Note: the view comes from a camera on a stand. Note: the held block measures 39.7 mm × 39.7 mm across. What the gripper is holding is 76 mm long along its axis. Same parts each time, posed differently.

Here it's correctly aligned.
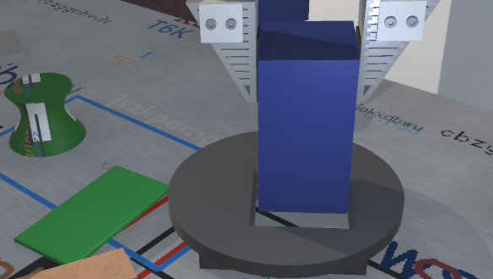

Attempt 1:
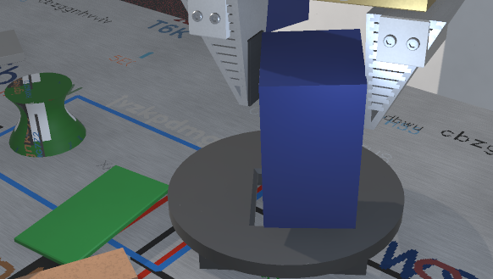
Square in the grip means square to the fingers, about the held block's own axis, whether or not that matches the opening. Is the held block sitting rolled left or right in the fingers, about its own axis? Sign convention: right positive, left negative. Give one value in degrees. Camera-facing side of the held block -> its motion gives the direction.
+23
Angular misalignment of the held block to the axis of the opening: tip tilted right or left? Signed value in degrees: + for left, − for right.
-1
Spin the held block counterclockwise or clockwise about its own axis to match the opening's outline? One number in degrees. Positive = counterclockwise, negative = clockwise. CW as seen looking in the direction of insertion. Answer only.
0
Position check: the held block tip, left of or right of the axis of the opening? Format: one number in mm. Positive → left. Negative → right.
-3.2
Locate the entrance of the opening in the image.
x=301, y=196

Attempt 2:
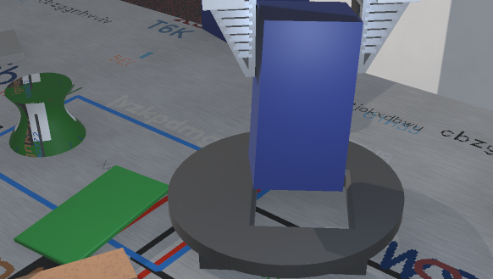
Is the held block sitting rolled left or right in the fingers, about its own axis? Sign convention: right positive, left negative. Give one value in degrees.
0
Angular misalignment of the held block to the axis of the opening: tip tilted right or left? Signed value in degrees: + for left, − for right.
+3
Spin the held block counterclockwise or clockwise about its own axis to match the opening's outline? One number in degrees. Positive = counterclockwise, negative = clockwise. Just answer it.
-6
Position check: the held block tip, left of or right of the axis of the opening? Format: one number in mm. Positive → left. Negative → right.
+4.4
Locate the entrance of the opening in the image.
x=301, y=196

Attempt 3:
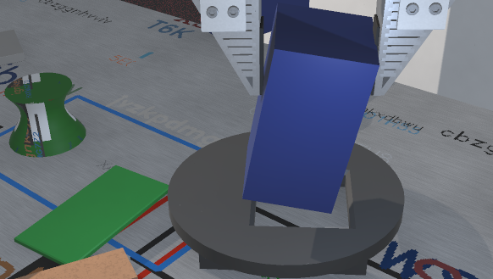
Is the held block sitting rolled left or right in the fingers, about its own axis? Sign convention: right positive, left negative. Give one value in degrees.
0
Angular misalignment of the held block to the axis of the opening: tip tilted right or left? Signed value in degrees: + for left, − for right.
+10
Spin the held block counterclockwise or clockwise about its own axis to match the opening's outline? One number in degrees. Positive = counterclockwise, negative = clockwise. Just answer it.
0
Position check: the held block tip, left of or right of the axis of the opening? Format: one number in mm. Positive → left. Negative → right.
+6.8
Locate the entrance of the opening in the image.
x=301, y=196

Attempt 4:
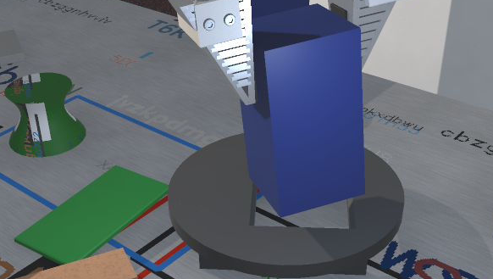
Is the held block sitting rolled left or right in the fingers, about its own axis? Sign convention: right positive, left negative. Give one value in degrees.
0
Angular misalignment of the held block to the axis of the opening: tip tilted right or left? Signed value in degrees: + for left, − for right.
-6
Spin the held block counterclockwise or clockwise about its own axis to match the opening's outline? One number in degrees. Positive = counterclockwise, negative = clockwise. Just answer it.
-23
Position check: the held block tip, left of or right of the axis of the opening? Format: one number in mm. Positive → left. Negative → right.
-1.2
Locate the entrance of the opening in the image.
x=301, y=196
